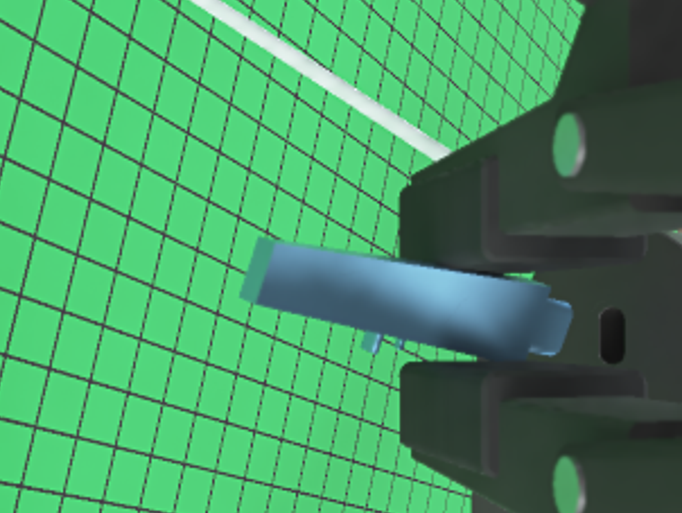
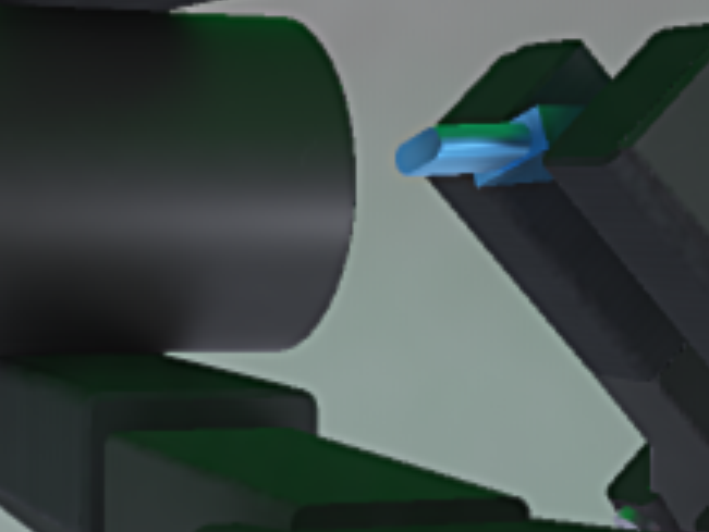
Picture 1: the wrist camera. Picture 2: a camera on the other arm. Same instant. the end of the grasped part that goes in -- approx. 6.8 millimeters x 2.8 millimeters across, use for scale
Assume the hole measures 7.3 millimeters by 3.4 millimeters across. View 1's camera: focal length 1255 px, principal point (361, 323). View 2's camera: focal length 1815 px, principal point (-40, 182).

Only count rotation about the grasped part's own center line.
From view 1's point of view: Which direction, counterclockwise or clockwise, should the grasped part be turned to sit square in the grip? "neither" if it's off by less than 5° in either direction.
Counterclockwise
